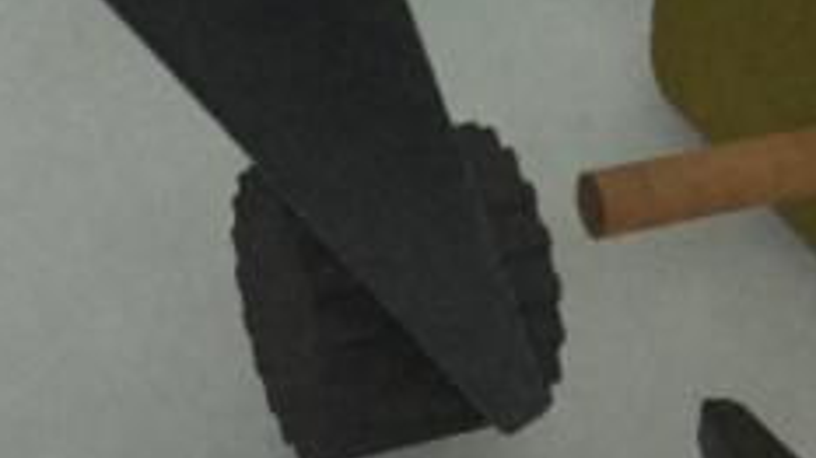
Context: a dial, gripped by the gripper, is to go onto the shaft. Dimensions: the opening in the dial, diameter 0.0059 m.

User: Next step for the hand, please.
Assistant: Shift the dial 3.4 mm toward the top of the picture and 2.8 mm nearer to the camera. Then guide it straight on.
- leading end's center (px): (501, 269)
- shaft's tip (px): (590, 206)
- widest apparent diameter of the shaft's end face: 70 px
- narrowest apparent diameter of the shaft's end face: 27 px
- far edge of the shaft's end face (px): (577, 209)
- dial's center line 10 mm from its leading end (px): (384, 294)
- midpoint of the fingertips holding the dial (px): (458, 324)
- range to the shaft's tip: 15.9 cm
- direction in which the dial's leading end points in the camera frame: [0.96, -0.22, 0.19]
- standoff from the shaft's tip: 7.5 mm
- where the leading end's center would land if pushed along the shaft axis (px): (586, 250)
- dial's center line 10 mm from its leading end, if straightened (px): (384, 294)
